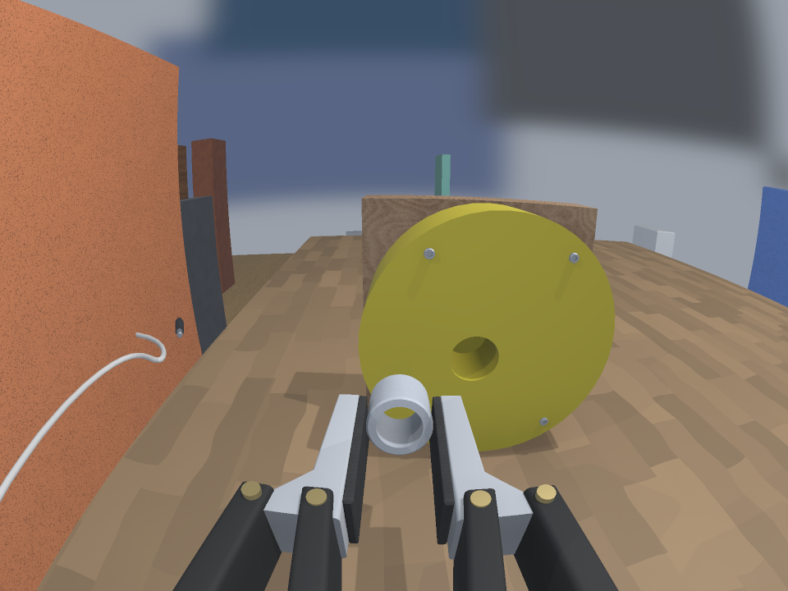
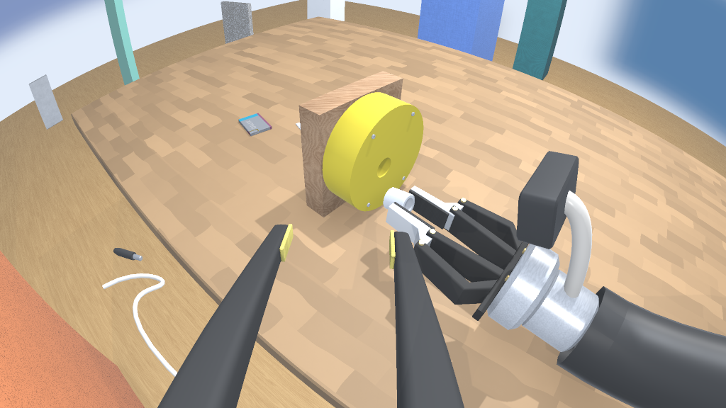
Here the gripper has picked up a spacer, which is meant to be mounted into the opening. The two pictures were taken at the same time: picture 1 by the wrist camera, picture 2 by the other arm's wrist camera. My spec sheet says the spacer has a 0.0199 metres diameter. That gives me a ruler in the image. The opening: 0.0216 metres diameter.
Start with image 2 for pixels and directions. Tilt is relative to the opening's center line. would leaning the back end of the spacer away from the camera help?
yes

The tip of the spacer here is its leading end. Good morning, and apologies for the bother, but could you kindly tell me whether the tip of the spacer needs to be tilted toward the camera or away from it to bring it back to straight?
Toward

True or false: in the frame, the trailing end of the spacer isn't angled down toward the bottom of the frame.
True

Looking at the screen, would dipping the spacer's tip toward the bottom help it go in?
No

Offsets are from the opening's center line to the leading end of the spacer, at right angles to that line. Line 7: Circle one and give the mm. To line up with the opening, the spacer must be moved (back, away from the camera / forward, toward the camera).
Back, away from the camera, 23.4 mm

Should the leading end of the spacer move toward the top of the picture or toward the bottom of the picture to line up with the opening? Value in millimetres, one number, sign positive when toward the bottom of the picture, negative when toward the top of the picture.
-21.7

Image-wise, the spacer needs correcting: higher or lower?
Higher

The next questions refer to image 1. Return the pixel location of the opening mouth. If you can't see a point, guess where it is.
[474, 359]

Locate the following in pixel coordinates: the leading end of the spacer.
[399, 401]

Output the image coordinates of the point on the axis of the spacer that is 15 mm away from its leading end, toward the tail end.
[399, 420]

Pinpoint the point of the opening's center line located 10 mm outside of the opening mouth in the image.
[478, 370]

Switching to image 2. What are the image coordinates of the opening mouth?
[384, 167]

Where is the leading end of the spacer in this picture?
[390, 198]

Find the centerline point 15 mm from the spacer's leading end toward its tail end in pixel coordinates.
[404, 203]

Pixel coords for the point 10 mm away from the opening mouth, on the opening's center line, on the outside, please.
[392, 172]

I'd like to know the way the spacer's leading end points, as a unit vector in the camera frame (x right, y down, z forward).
[-0.75, -0.33, 0.58]

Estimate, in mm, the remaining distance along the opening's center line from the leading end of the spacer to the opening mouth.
32.7 mm

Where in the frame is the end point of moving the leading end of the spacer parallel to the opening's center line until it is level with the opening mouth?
[362, 181]

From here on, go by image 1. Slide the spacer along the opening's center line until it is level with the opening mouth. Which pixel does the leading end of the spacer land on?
[399, 357]
